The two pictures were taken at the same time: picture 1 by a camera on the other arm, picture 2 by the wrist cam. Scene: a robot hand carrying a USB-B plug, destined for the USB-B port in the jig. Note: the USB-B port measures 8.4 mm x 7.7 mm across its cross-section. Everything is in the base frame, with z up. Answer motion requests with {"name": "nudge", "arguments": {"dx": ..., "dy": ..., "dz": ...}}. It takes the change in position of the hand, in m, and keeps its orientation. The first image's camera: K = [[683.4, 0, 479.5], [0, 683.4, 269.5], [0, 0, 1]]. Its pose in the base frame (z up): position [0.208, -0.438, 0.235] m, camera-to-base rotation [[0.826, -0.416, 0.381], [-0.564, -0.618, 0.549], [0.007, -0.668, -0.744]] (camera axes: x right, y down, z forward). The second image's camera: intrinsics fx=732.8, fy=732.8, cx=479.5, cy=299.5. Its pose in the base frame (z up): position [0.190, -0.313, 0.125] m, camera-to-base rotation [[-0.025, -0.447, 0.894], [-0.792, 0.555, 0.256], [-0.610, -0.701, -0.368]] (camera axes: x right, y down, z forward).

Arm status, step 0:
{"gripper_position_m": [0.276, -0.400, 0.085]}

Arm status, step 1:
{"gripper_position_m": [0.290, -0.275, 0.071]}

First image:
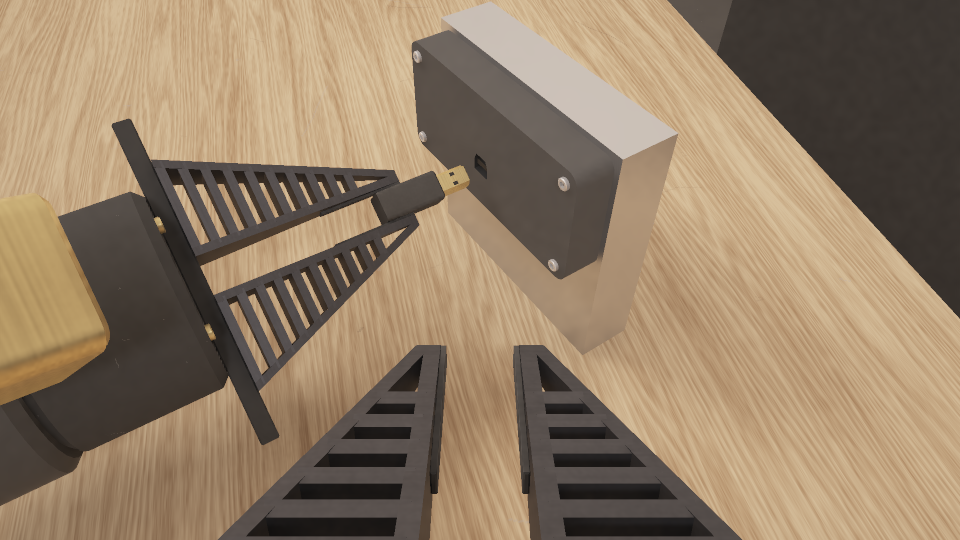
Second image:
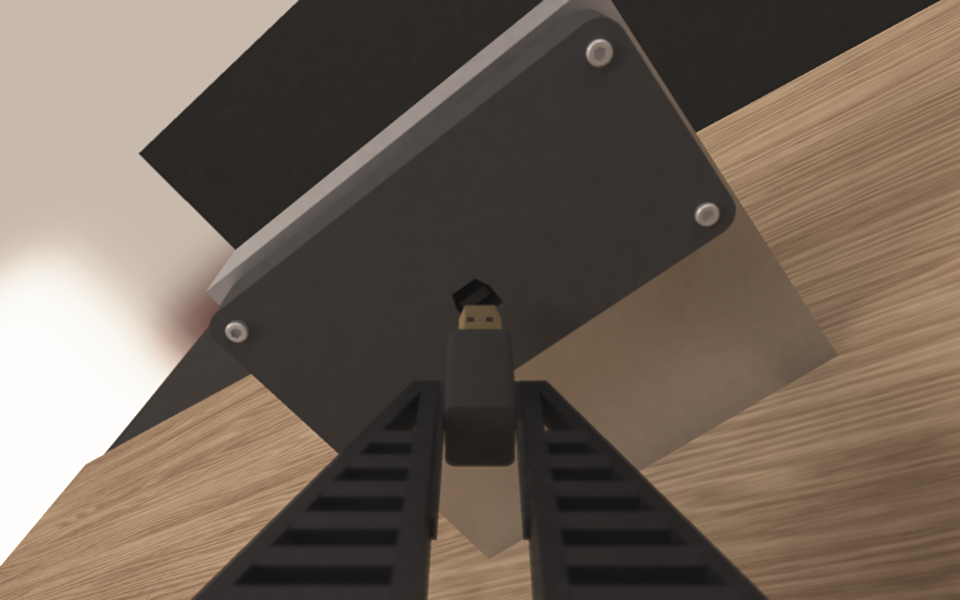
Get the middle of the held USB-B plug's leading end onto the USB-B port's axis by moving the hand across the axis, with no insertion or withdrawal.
{"name": "nudge", "arguments": {"dx": 0.000, "dy": 0.000, "dz": 0.001}}
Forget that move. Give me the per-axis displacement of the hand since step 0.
[0.014, 0.125, -0.014]
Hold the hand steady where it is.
{"name": "nudge", "arguments": {"dx": 0.000, "dy": 0.000, "dz": 0.000}}
